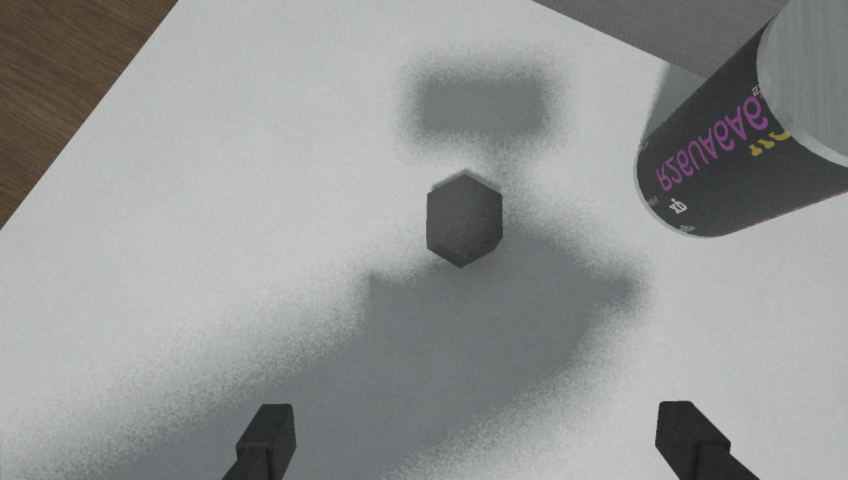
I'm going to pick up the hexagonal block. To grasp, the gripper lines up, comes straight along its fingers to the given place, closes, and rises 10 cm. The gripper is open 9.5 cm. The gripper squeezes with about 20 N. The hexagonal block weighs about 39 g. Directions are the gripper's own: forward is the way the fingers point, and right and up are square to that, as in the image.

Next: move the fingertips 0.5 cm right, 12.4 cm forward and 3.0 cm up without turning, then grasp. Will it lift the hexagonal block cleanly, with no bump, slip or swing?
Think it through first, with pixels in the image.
Open fingertips: (370, 227) and (553, 224)
Their height above the table: 2.9 cm
Way in: clear.
The fingers overlap it by 0.8 cm from their tips.
Width at the pads: 3.8 cm
Once gripped, the pads press on it head-on.
Weight: about 39 g
Center of mass: (462, 223)
The pads can hold that.
Answer: Yes

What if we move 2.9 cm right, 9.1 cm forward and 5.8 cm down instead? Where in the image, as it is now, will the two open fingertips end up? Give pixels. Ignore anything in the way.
(419, 416) and (615, 414)

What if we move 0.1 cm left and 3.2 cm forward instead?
(320, 366) and (605, 364)
